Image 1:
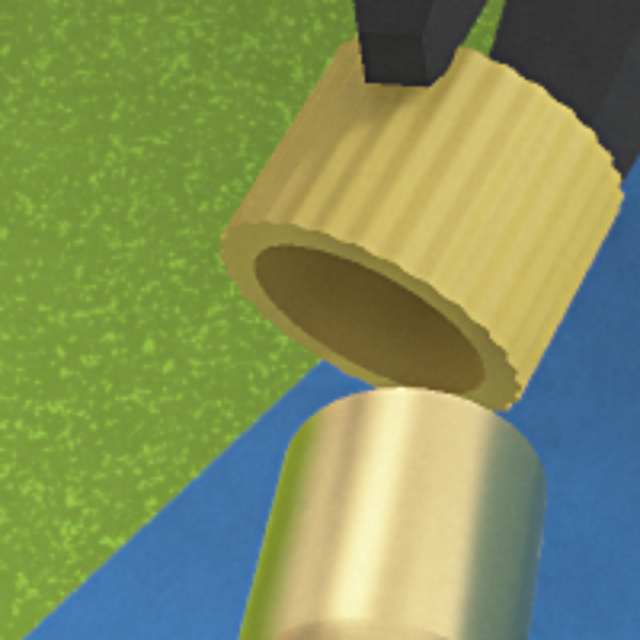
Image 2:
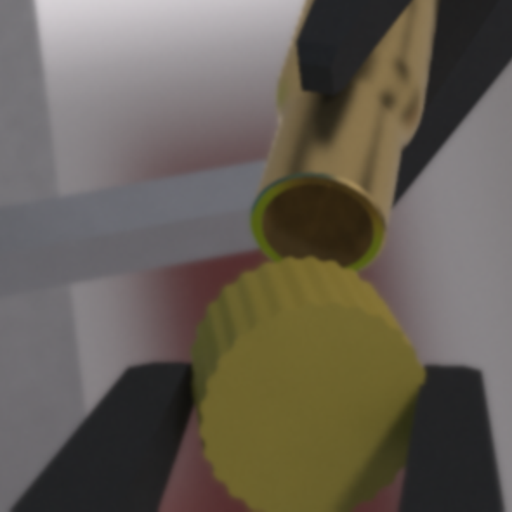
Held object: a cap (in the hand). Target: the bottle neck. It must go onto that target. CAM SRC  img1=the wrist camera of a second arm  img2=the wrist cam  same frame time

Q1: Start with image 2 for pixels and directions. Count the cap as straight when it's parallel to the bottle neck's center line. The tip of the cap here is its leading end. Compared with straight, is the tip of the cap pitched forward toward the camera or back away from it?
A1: The tip is pitched back away from the camera.
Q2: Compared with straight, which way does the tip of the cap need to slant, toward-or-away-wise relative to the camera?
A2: Toward the camera
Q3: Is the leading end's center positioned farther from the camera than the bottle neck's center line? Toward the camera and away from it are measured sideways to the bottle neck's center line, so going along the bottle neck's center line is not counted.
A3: Yes
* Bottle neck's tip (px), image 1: [416, 481]
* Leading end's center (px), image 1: [368, 321]
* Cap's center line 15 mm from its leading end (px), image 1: [468, 149]
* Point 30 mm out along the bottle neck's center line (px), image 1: [472, 185]
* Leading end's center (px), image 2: [295, 355]
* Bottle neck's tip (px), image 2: [317, 228]
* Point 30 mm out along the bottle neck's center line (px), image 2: [271, 417]
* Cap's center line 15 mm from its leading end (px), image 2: [314, 407]
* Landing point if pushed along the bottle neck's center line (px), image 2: [317, 263]
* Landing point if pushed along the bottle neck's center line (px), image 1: [330, 488]
